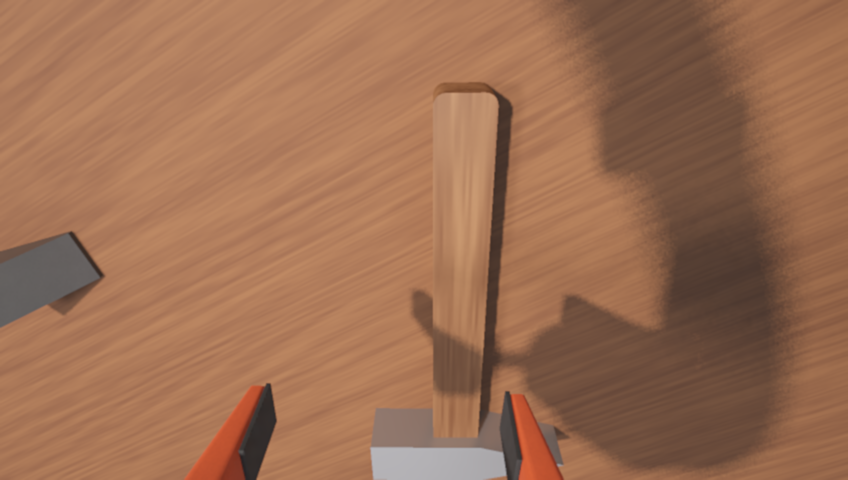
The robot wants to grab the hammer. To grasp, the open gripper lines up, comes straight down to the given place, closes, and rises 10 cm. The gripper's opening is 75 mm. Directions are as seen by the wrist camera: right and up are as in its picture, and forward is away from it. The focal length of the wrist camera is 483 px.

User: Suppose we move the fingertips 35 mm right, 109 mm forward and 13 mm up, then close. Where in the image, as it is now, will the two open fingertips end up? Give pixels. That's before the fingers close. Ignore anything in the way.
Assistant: [397, 311] and [532, 316]

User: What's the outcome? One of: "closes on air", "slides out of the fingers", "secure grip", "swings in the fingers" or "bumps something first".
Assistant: swings in the fingers

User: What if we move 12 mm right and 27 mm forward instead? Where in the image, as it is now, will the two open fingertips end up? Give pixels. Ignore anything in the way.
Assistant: [326, 378] and [521, 384]

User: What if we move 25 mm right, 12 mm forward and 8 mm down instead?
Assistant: [355, 412] and [566, 419]

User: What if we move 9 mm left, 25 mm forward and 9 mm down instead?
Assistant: [271, 403] and [467, 410]

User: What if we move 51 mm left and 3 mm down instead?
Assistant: [119, 411] and [347, 418]

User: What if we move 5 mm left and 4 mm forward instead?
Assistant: [264, 398] and [486, 405]

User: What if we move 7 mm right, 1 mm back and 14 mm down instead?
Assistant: [294, 447] and [523, 454]

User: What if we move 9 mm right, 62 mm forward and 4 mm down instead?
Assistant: [334, 366] and [498, 371]

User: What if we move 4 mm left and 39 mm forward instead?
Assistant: [293, 370] and [476, 376]
